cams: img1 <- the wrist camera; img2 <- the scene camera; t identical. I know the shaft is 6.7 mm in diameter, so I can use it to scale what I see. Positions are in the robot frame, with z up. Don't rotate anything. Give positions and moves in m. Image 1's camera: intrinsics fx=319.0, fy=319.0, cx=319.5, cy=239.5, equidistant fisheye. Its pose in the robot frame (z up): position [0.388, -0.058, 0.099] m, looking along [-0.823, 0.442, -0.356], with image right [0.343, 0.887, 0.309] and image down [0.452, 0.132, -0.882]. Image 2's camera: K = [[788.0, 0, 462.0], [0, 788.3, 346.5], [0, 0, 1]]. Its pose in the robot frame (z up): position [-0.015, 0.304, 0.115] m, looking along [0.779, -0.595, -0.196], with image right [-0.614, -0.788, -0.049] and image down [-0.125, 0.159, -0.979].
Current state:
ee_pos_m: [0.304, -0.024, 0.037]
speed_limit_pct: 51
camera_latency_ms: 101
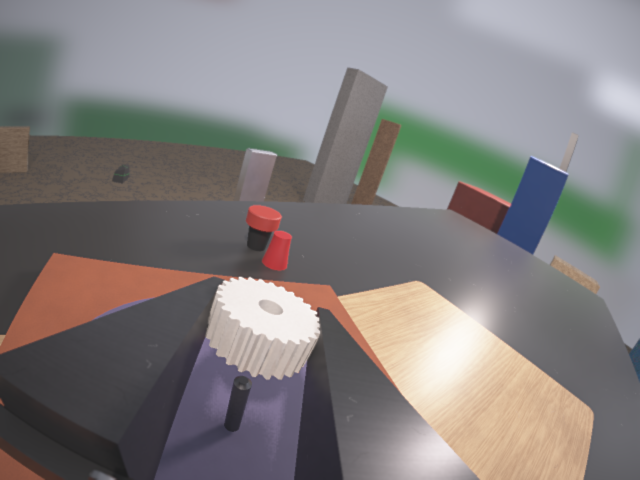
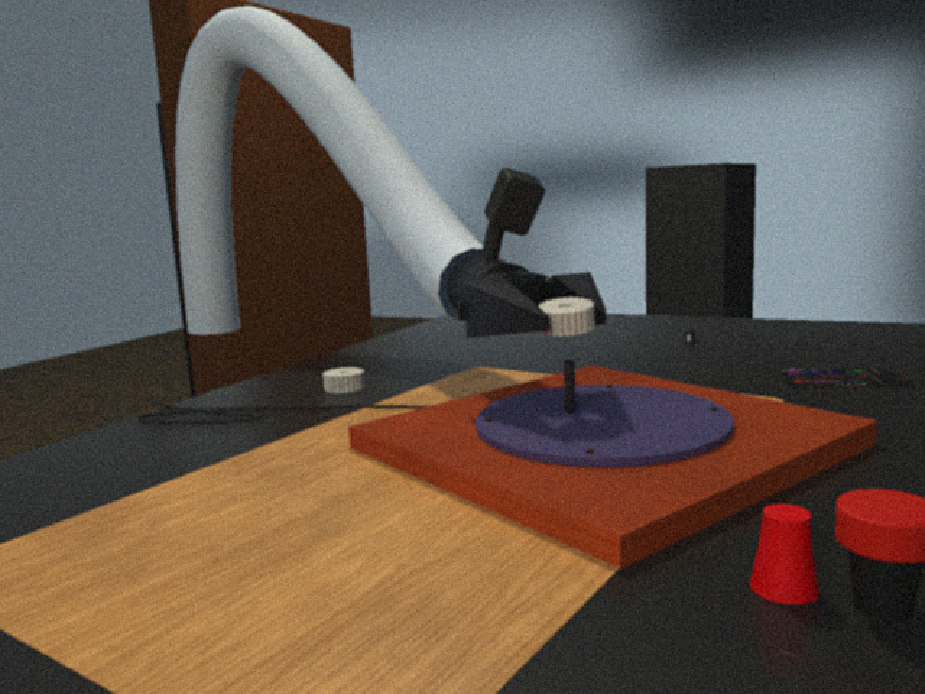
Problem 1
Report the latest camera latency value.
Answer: 101 ms
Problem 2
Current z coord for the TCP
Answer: 0.037 m
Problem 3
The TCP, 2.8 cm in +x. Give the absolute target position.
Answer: [0.332, -0.024, 0.037]
